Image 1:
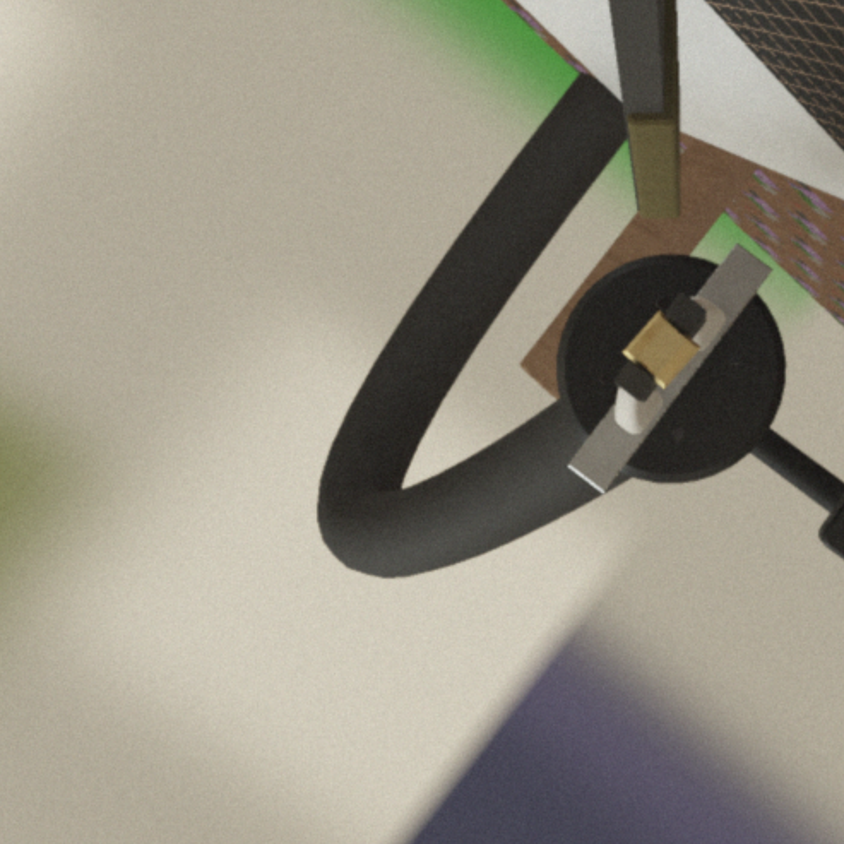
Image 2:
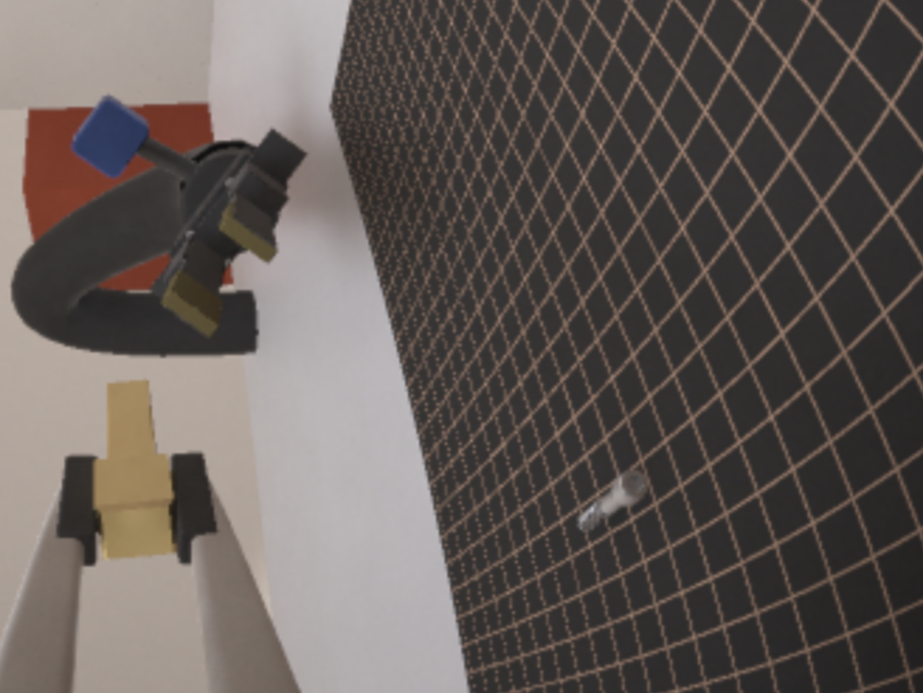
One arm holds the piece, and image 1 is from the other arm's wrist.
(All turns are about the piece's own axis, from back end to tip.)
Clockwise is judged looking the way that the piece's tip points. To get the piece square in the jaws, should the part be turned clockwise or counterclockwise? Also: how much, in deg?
4 degrees clockwise

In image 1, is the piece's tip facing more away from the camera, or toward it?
Toward

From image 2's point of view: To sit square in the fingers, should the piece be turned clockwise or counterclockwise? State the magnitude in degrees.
4 degrees clockwise
